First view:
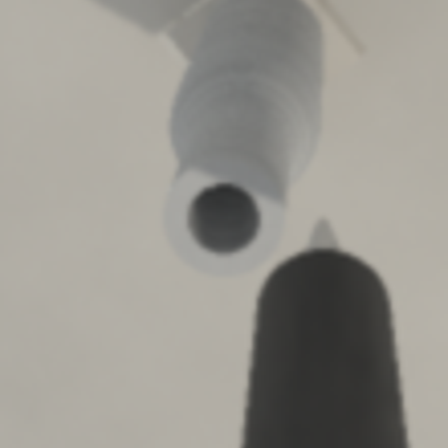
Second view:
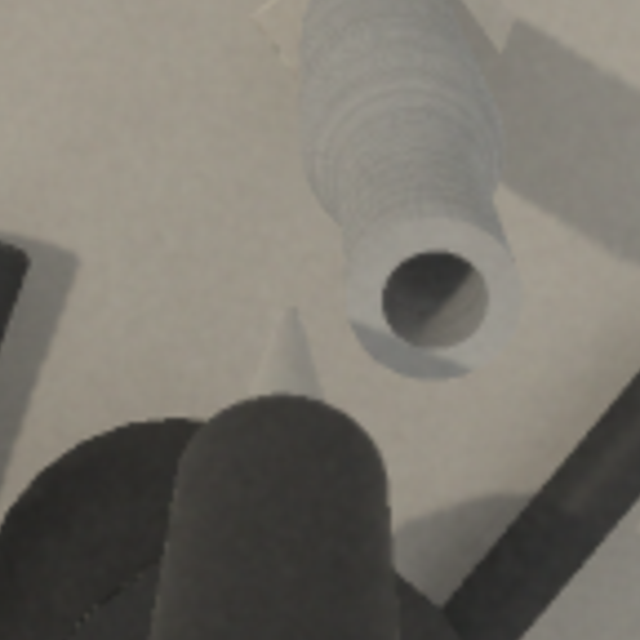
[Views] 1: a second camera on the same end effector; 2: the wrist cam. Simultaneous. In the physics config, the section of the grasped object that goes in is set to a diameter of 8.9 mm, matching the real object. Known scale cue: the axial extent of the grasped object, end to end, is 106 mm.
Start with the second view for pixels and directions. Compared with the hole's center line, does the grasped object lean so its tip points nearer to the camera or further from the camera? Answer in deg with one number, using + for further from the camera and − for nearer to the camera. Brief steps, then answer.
If it were straight, the grasped object would be seen about 22° from end-on
It's seen about 22° from end-on
Its rear end leans 22 - 22 = 0°
=> 0
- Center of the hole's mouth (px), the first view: [223, 219]
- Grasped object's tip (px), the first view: [322, 224]
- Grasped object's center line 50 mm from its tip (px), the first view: [324, 375]
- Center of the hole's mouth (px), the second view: [435, 300]
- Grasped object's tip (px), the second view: [290, 315]
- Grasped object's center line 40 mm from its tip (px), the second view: [279, 543]
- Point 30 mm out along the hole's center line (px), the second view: [465, 449]
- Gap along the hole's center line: 3.5 mm
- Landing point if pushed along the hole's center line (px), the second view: [290, 301]
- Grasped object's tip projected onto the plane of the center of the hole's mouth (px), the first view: [323, 216]

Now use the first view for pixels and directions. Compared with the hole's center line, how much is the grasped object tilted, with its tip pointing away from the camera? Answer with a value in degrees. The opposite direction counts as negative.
0
